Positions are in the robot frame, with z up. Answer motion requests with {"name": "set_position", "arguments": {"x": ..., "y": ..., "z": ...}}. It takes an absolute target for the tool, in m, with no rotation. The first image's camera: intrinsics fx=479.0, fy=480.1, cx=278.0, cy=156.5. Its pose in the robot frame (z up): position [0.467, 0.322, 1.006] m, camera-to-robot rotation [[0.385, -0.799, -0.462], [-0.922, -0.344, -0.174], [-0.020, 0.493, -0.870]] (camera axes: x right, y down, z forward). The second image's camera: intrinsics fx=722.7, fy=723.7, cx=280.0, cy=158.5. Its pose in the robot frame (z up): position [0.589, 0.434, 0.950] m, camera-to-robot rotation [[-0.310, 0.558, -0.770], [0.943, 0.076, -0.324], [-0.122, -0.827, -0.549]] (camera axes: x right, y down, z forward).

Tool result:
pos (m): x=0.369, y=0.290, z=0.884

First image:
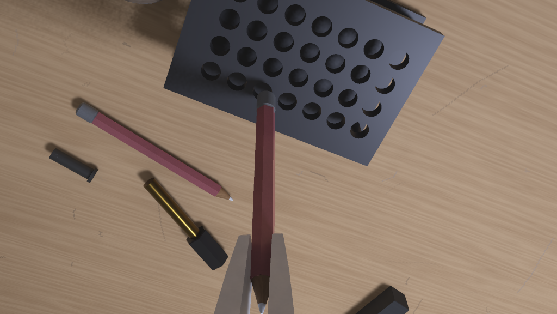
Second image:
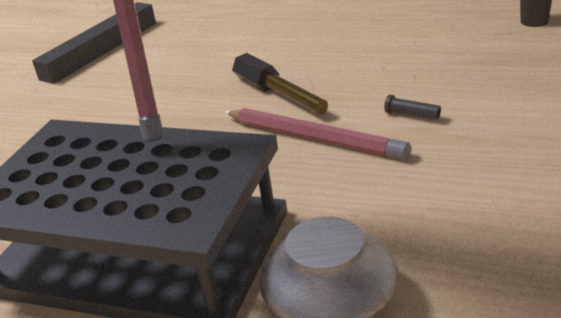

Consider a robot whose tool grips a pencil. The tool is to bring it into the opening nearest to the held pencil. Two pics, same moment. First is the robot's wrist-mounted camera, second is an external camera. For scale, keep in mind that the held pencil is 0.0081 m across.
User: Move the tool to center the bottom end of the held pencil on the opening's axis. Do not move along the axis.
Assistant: {"name": "set_position", "arguments": {"x": 0.369, "y": 0.292, "z": 0.884}}
